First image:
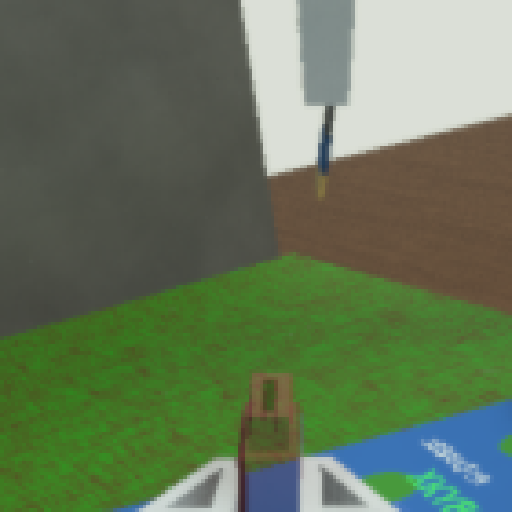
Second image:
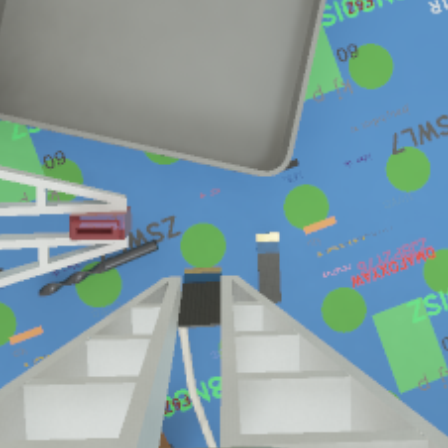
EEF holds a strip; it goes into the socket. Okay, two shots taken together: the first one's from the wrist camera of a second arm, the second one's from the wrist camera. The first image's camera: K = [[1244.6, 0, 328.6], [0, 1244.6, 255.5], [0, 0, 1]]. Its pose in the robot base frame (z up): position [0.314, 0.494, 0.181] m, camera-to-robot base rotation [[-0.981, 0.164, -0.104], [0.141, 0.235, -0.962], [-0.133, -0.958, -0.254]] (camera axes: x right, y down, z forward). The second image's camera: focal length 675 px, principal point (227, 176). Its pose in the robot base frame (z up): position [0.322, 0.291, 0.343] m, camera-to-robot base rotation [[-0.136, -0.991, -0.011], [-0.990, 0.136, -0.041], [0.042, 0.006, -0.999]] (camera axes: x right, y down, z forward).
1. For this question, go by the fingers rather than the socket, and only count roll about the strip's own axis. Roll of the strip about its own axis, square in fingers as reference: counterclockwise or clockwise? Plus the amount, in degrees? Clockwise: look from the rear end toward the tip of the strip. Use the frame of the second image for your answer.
Counterclockwise, 2°
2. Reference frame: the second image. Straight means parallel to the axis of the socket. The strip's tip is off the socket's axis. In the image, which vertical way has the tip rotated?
Up
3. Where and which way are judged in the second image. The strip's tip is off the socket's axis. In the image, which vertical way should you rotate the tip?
Down
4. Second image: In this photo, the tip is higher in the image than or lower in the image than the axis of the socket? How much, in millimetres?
Lower, 7.3 mm
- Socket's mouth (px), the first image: (269, 394)
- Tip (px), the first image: (318, 190)
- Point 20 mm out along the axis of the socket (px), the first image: (266, 257)
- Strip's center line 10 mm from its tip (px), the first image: (327, 130)
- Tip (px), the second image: (203, 269)
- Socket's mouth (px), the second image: (93, 231)
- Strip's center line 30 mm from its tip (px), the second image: (199, 315)
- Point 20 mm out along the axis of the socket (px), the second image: (81, 245)
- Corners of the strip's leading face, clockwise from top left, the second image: (184, 268), (221, 266), (221, 269), (185, 271)
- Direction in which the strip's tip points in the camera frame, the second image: [-0.01, -0.27, 0.96]
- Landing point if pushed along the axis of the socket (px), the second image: (204, 252)
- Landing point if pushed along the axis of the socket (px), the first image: (320, 308)
